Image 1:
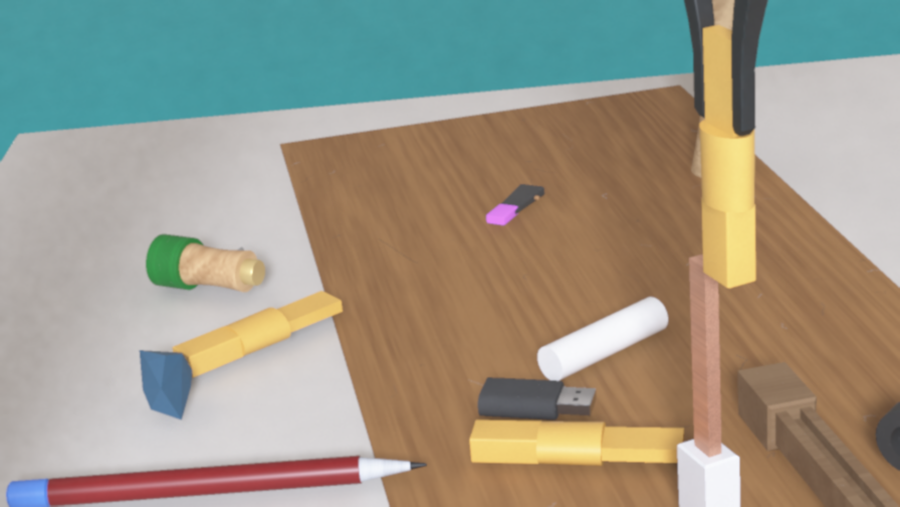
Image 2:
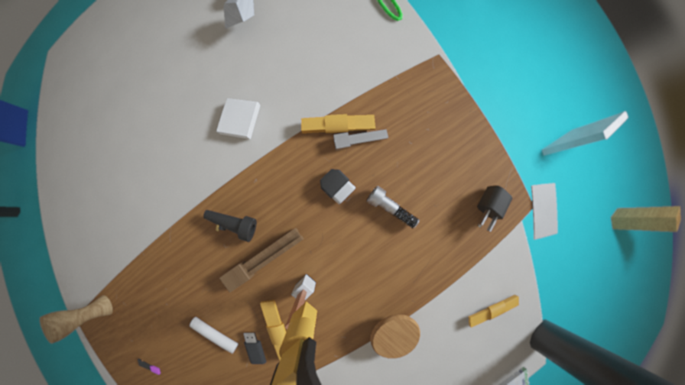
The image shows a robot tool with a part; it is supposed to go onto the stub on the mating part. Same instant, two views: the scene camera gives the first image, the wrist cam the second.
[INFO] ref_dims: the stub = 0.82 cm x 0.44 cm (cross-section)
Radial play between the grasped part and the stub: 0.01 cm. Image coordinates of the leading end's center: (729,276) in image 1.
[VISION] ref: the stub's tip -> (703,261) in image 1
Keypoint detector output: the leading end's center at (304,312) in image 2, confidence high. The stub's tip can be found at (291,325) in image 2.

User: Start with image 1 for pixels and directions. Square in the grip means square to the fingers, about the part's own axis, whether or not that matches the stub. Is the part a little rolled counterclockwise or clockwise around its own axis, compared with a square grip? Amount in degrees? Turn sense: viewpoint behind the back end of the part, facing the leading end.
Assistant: 0°

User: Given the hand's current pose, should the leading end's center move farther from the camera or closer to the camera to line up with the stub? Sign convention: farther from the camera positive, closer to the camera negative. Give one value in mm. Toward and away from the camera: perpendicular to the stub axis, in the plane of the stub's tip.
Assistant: 11.0

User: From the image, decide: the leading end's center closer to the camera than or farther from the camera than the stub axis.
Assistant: closer
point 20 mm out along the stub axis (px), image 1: (701,196)
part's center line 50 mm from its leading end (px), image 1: (726,107)
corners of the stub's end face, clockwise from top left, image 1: (689,257), (702,254), (717,264), (704,267)
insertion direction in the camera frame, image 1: [0.09, 0.91, 0.41]
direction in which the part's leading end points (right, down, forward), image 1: [0.09, 0.91, 0.41]
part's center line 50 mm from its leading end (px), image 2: (293,356)
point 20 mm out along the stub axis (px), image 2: (286,340)
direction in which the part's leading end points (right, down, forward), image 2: [-0.04, 0.05, 1.00]
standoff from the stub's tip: 0.1 mm
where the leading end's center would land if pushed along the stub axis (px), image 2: (304,312)
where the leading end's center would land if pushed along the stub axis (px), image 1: (729,277)

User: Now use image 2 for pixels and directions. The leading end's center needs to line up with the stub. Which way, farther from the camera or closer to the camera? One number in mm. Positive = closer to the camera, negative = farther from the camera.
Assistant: -11.9

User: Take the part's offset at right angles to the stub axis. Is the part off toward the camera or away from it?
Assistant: toward
